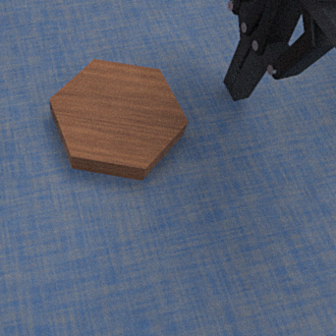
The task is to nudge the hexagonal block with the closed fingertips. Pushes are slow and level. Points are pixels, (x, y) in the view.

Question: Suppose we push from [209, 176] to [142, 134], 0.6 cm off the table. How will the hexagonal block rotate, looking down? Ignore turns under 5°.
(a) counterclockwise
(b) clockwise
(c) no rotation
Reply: c
